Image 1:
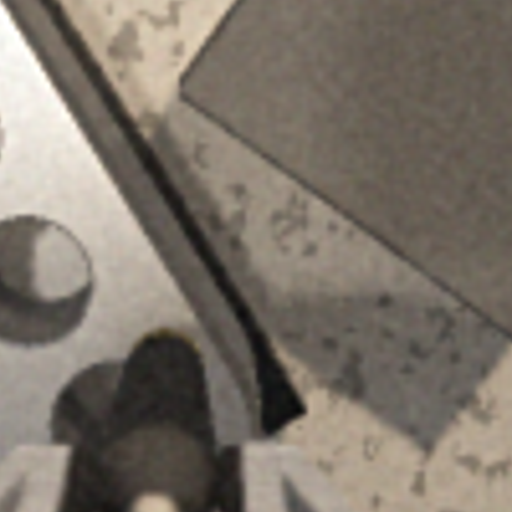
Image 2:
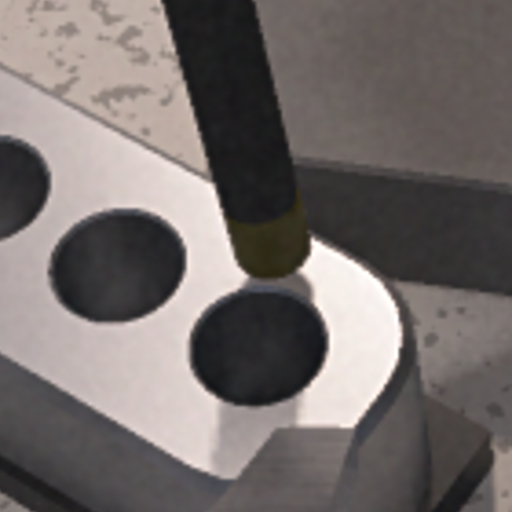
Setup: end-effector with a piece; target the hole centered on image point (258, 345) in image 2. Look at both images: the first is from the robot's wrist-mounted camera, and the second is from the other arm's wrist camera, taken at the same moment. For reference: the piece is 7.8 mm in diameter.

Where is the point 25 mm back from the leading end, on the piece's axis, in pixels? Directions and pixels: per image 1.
(162, 391)
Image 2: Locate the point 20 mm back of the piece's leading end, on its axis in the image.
(238, 115)
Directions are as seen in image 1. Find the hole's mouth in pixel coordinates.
(116, 425)
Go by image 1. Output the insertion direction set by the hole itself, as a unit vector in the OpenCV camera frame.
[0.08, -0.23, 0.97]
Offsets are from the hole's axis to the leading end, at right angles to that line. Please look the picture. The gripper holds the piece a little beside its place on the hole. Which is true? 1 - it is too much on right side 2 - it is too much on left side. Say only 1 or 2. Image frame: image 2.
1
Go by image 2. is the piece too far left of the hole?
no
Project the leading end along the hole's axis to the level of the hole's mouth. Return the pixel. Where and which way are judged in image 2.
(278, 271)
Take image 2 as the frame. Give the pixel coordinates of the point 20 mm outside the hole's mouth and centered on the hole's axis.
(229, 232)
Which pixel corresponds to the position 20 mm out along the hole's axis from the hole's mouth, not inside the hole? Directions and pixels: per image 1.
(108, 480)
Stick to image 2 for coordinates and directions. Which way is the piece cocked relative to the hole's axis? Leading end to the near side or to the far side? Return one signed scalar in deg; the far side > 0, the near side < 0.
-8
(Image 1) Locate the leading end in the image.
(164, 365)
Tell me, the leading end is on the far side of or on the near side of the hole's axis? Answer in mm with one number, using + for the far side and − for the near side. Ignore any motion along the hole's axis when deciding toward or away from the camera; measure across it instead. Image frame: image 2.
+8.0
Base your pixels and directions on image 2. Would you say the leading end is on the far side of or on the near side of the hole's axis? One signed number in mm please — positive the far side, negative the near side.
+8.0
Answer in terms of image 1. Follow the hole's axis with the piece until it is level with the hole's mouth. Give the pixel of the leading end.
(165, 359)
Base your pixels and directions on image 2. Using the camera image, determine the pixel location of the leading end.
(274, 256)
